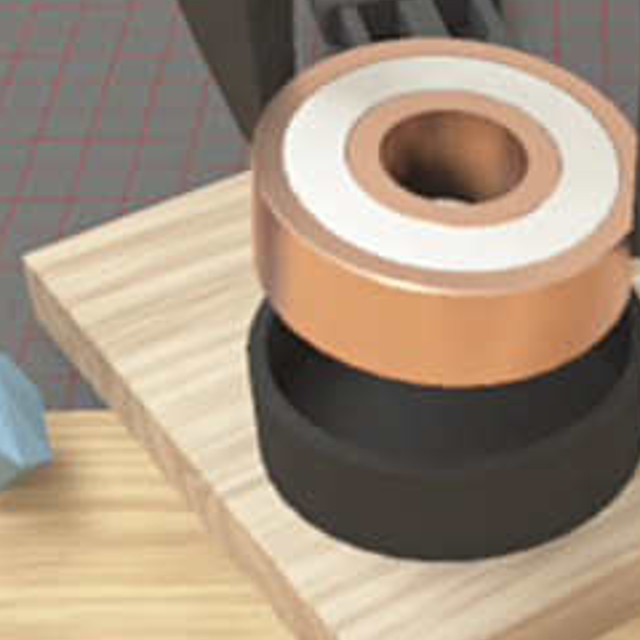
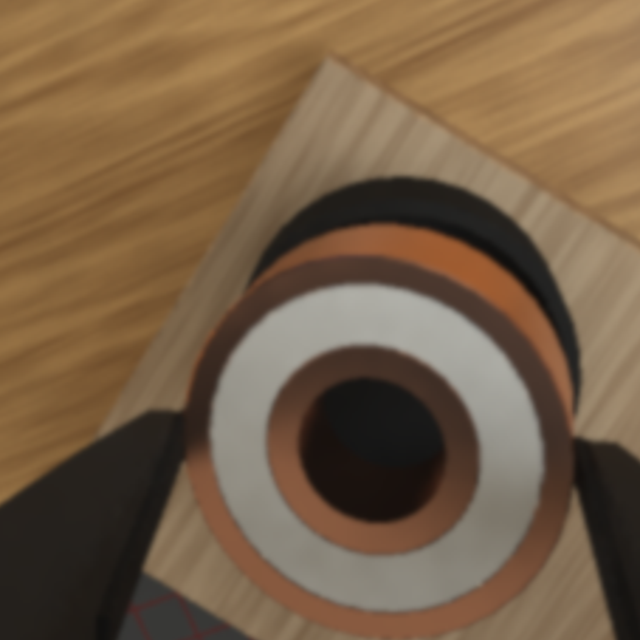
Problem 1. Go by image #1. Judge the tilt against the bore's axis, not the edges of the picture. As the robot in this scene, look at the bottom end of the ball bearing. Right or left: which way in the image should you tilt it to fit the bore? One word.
right
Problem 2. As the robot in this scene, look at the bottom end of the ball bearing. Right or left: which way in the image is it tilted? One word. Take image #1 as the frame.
left
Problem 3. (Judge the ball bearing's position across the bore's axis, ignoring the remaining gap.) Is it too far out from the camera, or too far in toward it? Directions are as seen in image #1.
Too far in toward the camera, 3.2 mm.
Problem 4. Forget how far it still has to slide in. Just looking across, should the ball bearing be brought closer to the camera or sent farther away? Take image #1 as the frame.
farther away
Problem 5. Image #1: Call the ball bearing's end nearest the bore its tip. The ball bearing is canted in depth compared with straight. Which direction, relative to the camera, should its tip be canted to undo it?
Toward the camera
